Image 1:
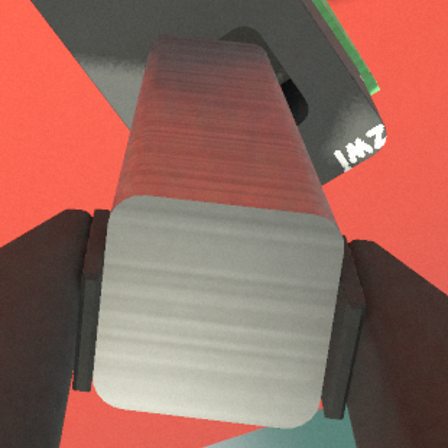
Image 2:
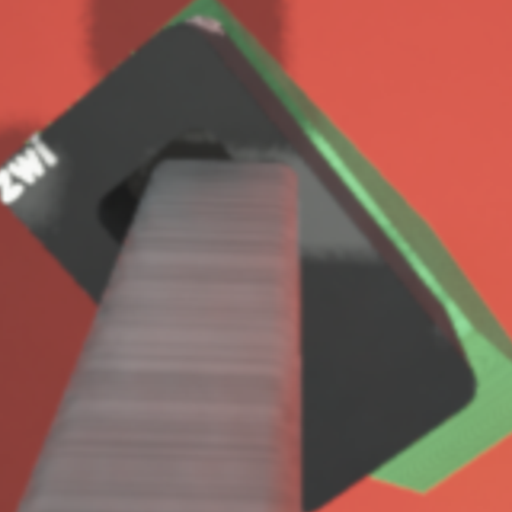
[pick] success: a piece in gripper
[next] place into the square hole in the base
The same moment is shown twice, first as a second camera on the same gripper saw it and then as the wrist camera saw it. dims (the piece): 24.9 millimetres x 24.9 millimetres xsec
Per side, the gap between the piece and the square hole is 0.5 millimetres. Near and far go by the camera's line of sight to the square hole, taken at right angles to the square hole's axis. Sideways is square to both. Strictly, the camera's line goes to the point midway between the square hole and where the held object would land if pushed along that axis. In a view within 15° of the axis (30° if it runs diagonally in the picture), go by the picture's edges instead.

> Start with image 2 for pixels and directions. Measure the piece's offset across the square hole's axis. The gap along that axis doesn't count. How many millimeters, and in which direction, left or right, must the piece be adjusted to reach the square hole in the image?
6 mm, left
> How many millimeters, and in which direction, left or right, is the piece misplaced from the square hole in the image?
6 mm, right
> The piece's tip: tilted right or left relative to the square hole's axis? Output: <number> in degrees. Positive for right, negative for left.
-4
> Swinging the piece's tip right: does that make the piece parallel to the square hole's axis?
Yes
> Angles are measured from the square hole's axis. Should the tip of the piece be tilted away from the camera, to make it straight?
Yes
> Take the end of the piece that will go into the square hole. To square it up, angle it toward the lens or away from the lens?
Away from the lens
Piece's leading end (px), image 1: (203,97)
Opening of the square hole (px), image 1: (231,100)
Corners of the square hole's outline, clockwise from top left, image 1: (147,85), (249,18), (316,114), (215,176)
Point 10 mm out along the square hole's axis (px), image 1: (233,117)
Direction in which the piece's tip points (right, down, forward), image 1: [0.06, -0.23, 0.97]
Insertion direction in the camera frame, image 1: [0.06, -0.37, 0.93]
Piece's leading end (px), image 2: (224,229)
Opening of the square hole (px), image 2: (191,220)
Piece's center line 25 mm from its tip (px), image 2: (213,292)
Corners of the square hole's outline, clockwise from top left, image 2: (87,209), (199,117), (294,232), (183,317)
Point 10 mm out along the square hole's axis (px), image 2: (184,235)
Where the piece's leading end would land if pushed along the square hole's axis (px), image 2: (225,226)
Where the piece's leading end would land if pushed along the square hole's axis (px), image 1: (203,93)
